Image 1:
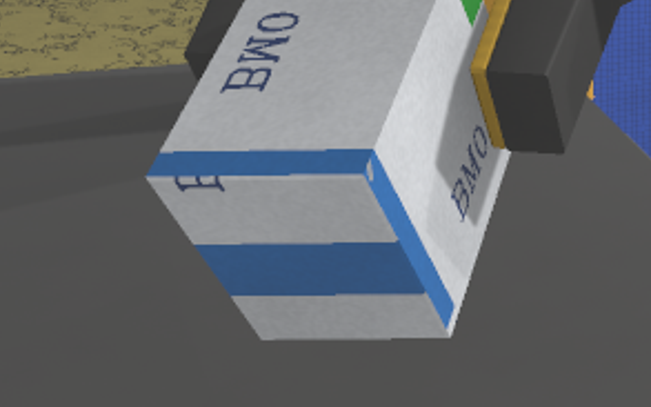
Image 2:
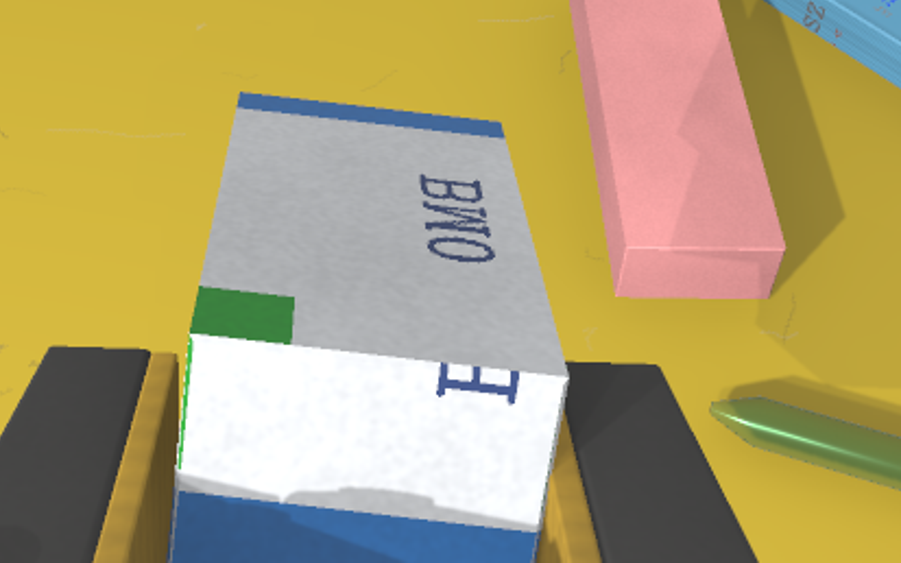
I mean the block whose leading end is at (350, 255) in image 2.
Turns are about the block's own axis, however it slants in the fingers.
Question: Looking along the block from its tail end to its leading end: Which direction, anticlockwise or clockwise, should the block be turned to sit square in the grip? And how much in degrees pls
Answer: 6° anticlockwise
